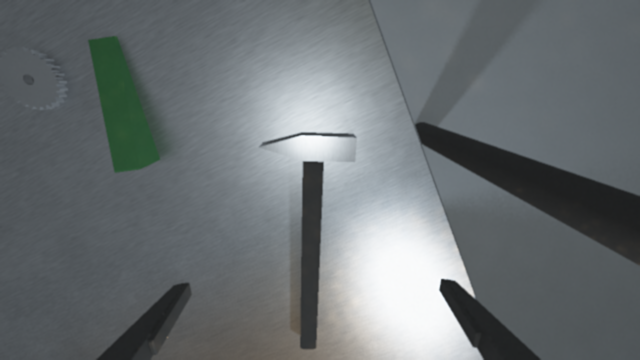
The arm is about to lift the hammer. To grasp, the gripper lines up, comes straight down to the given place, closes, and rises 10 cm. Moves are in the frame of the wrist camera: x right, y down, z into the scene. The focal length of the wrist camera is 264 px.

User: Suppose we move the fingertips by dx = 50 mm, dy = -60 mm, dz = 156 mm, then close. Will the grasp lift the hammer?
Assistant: No.
